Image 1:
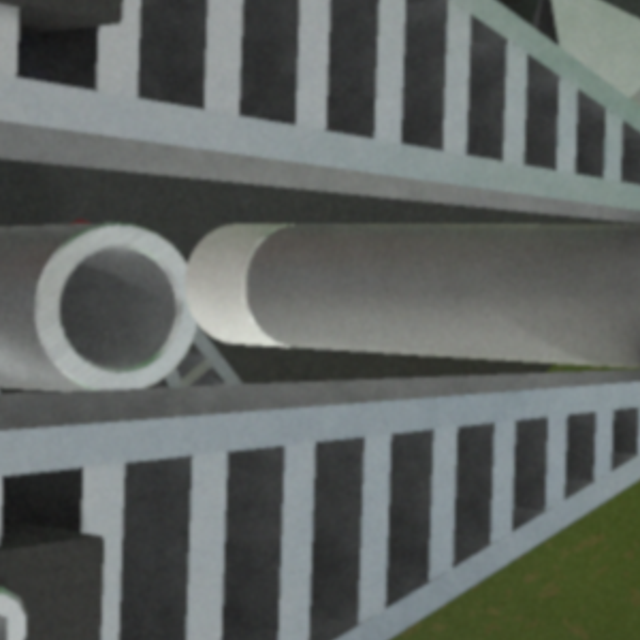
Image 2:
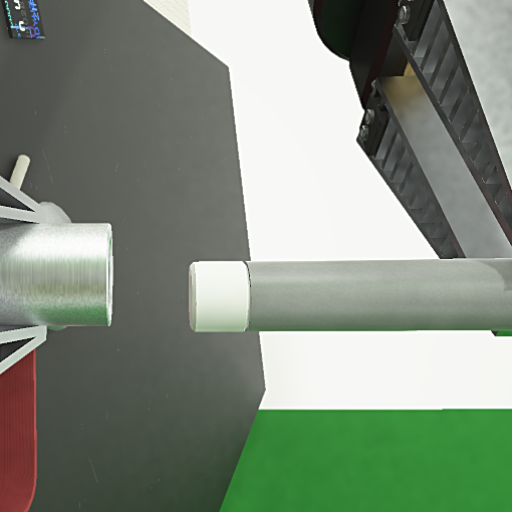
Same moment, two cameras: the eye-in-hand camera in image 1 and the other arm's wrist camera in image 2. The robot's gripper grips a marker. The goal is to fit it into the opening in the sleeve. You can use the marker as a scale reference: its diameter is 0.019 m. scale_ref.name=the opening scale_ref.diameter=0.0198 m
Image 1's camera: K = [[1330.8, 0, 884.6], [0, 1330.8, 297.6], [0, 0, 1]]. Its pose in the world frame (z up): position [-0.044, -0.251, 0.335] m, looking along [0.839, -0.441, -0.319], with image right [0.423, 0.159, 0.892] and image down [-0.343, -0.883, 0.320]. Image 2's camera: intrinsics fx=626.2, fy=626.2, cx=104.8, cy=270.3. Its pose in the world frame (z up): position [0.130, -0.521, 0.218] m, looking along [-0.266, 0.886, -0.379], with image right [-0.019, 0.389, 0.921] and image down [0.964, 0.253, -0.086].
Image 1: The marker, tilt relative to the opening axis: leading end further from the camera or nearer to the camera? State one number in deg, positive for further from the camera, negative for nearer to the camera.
0
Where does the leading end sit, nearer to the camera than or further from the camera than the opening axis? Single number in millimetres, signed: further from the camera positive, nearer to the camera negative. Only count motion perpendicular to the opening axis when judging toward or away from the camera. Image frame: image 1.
4
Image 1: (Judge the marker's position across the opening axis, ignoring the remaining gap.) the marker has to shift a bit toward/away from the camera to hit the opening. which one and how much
toward, 4 mm
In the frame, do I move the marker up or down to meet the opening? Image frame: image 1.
down
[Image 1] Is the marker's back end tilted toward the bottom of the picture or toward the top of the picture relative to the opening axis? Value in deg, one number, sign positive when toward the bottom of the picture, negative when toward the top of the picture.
1
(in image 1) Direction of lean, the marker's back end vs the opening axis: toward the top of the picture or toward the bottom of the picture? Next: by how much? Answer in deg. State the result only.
down, 1 degree
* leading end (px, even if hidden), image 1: x=235, y=283
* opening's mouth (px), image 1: x=123, y=308
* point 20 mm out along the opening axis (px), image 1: x=204, y=309
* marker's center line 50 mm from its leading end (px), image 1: x=471, y=291
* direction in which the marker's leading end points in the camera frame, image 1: [-0.89, -0.03, 0.45]
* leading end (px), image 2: x=190, y=296
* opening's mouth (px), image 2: x=110, y=274
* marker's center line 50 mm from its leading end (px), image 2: x=380, y=295
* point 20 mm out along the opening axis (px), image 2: x=184, y=275
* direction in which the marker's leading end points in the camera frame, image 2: [-1.00, 0.01, 0.08]
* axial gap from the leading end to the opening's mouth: 22 mm
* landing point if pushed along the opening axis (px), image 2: x=110, y=296
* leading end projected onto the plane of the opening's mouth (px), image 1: x=147, y=283
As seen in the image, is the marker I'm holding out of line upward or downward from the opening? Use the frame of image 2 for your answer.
downward
